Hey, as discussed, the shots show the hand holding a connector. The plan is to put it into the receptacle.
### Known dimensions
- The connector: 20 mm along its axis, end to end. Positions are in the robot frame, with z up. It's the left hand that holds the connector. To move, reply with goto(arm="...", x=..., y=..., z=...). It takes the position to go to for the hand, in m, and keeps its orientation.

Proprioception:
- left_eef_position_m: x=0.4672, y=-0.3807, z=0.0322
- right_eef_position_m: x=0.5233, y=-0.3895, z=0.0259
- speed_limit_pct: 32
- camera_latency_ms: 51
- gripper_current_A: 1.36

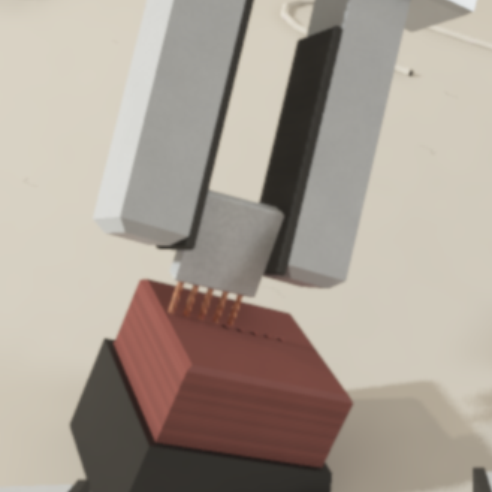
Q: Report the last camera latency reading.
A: 51 ms
